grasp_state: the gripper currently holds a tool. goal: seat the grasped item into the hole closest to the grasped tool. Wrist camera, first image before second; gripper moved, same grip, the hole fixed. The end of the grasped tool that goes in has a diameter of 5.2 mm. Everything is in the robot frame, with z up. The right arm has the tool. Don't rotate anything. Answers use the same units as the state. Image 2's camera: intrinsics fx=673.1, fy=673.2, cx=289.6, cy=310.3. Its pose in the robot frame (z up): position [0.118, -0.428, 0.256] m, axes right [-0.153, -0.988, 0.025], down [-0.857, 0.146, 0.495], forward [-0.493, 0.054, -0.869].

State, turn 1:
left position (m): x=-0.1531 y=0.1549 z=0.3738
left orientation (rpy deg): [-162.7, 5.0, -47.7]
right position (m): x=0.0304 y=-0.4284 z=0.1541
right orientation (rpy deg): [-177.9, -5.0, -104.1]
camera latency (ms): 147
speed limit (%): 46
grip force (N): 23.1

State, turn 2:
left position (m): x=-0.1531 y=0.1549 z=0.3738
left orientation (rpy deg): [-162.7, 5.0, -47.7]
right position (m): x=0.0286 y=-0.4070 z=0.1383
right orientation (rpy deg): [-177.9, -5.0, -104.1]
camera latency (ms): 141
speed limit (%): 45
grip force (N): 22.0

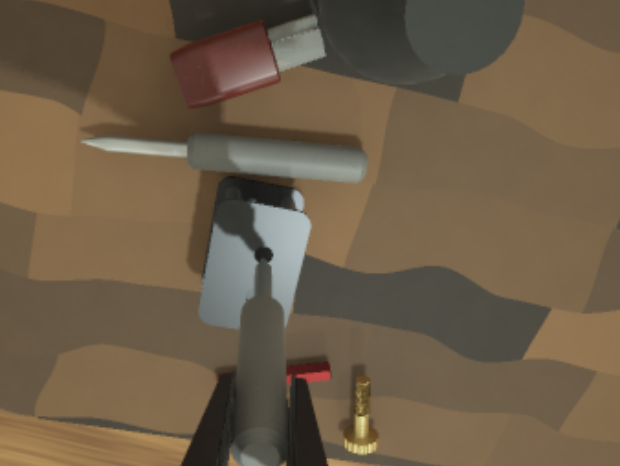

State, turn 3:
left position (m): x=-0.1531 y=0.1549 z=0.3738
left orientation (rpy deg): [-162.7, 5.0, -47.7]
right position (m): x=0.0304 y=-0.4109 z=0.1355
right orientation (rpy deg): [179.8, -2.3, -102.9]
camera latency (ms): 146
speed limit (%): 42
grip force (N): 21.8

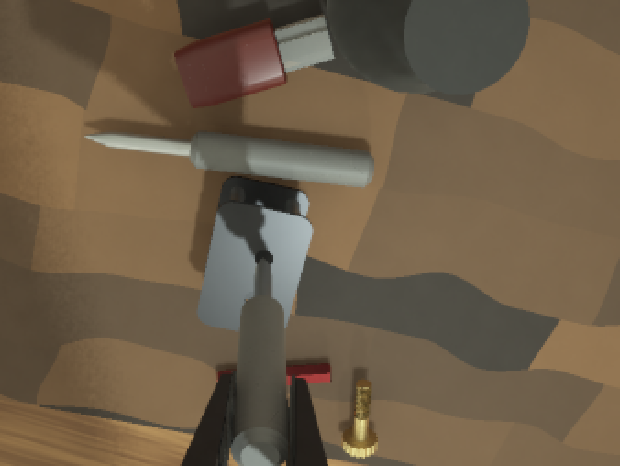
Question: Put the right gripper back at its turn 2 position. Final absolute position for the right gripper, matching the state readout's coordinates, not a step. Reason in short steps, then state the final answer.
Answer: Now at x=0.0304 y=-0.4109 z=0.1355
Move by x=-0.0018 y=0.0039 z=0.0028
x: 0.0304 - 0.0018 = 0.0286
y: -0.4109 + 0.0039 = -0.4070
z: 0.1355 + 0.0028 = 0.1383
Final answer: x=0.0286 y=-0.4070 z=0.1383
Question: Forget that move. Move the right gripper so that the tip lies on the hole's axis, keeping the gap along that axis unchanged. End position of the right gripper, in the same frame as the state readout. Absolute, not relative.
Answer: x=0.0303 y=-0.4111 z=0.1355
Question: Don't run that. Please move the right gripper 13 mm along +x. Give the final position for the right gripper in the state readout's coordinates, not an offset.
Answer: x=0.0434 y=-0.4109 z=0.1355
